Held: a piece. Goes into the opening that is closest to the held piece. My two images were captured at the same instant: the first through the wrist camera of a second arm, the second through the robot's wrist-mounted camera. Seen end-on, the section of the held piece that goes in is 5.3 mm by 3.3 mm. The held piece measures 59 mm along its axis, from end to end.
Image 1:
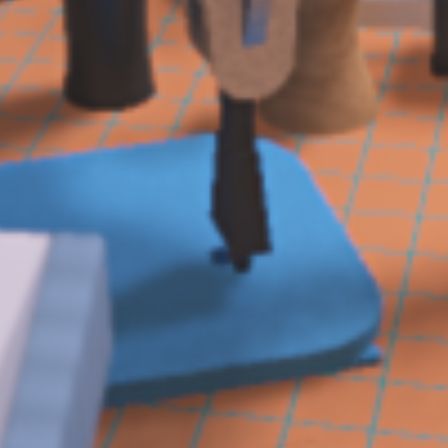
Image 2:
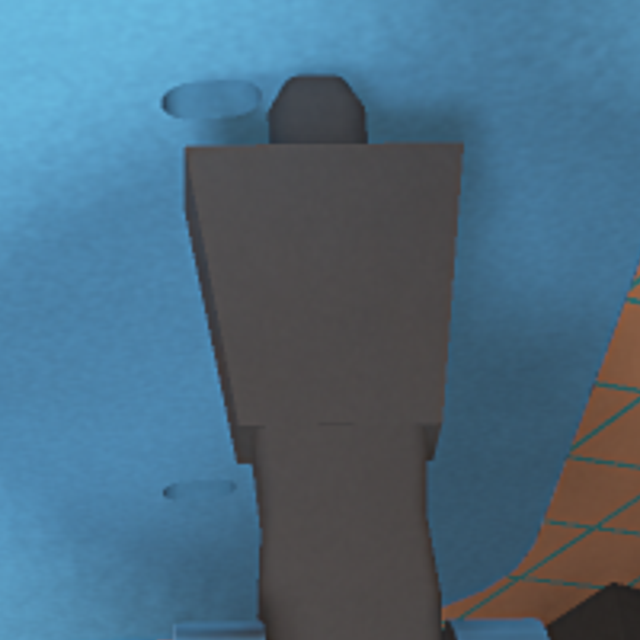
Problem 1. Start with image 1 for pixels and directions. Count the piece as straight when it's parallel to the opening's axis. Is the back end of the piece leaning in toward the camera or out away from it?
away
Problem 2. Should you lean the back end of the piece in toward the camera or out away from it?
toward
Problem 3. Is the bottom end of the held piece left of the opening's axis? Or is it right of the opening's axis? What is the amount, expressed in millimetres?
right, 3.0 mm
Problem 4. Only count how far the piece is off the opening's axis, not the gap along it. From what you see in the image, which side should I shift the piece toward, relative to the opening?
The left
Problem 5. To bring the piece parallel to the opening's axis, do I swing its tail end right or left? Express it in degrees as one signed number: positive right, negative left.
1
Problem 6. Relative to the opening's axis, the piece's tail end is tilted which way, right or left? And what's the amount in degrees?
left, 1°
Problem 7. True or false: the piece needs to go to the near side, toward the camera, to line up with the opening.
False
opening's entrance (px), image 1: (221, 256)
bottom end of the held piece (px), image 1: (241, 268)
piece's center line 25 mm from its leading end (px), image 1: (237, 119)
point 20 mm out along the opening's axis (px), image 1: (219, 143)
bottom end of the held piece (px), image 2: (315, 86)
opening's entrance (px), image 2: (211, 99)
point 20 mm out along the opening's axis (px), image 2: (248, 423)
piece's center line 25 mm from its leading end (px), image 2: (341, 507)
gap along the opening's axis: 0.8 mm
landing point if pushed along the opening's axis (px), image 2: (313, 74)
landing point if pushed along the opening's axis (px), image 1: (241, 273)
